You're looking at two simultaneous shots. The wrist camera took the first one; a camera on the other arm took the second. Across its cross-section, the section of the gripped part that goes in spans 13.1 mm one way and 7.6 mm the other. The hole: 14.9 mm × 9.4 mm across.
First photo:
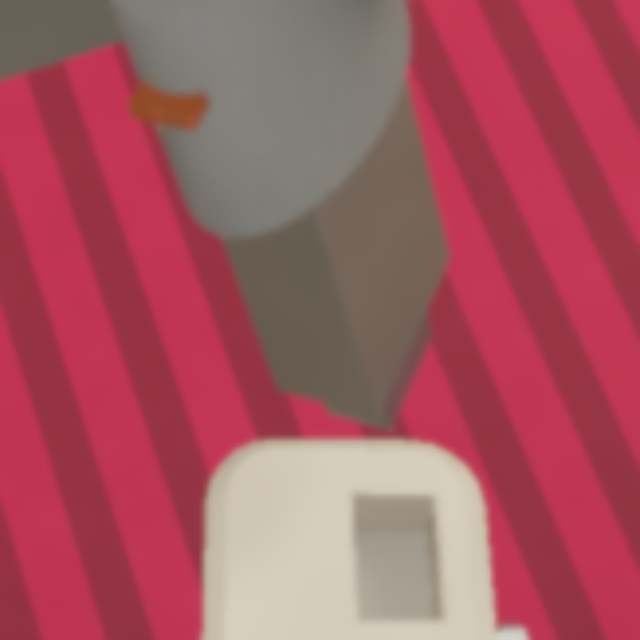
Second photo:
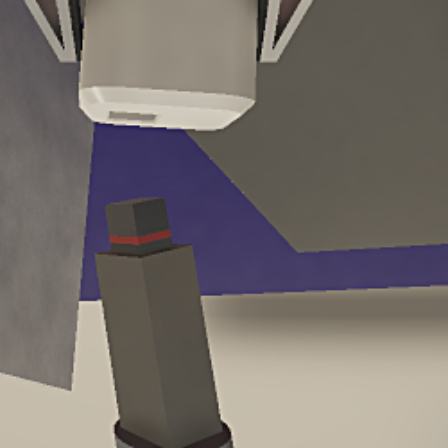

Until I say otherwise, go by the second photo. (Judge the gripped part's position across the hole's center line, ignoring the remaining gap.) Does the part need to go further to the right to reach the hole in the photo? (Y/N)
N
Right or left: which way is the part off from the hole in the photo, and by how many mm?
Right, 1 mm
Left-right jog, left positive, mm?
1 mm
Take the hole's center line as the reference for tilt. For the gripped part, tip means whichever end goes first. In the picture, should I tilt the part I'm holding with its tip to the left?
No
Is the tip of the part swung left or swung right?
It's swung left.
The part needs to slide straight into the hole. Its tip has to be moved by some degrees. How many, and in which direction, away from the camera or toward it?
6 degrees, away from the camera.
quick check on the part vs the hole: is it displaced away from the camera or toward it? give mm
away from the camera, 13 mm
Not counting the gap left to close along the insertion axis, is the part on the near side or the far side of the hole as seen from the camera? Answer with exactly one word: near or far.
far
